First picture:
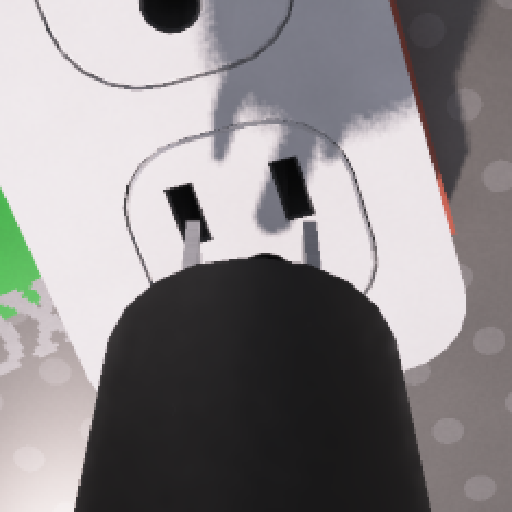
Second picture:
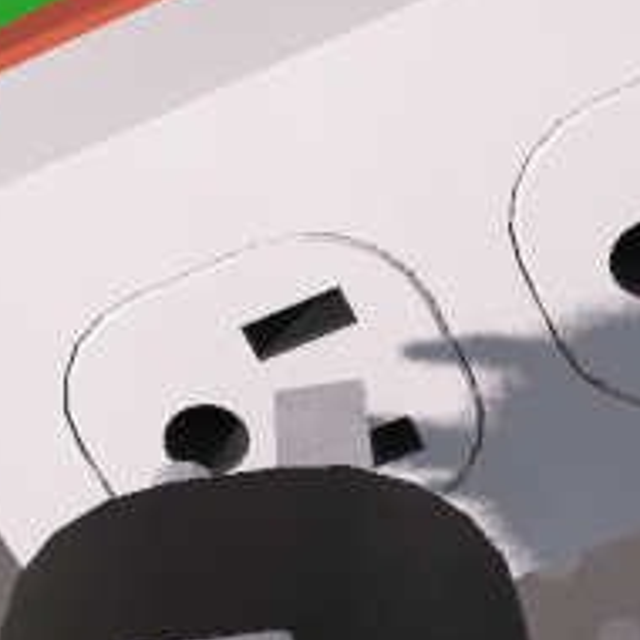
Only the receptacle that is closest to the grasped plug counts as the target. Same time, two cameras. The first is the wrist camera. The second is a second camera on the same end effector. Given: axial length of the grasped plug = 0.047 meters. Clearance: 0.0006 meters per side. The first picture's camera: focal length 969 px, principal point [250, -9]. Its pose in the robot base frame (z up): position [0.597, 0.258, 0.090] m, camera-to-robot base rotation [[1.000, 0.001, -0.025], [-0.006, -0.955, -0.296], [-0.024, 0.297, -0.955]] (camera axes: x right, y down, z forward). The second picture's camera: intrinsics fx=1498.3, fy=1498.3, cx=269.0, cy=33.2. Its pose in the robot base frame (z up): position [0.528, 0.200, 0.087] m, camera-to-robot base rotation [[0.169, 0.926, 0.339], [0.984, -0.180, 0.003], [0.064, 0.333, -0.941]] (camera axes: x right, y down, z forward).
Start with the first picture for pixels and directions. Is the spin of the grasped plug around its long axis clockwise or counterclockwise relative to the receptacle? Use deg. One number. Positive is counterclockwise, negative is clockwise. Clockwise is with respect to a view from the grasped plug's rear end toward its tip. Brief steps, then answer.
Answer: Across its tip, its midline runs from [188, 281] to [314, 281]
Matched to the receptacle, that would run from [191, 296] to [312, 266]
So it's rolled about 17° clockwise
Final answer: -17
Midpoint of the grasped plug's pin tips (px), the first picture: [251, 281]
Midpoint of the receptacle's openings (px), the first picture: [252, 237]
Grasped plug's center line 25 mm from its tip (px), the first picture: [252, 459]
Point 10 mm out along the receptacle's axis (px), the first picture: [252, 291]
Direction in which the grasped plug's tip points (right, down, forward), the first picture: [0.00, -0.35, 0.94]
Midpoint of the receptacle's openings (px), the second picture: [274, 413]
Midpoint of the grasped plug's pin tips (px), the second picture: [263, 472]
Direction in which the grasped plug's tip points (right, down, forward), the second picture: [-0.01, -0.37, 0.93]
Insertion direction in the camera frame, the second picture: [0.00, -0.36, 0.93]
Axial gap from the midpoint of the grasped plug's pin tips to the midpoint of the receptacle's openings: 7.2 mm
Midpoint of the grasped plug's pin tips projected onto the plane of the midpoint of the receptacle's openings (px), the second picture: [263, 413]
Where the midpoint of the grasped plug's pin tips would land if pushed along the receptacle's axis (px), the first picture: [251, 242]
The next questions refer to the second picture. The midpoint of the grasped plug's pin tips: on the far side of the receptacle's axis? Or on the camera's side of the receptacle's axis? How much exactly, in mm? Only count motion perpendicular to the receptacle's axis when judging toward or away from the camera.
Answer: Far side, 0.1 mm
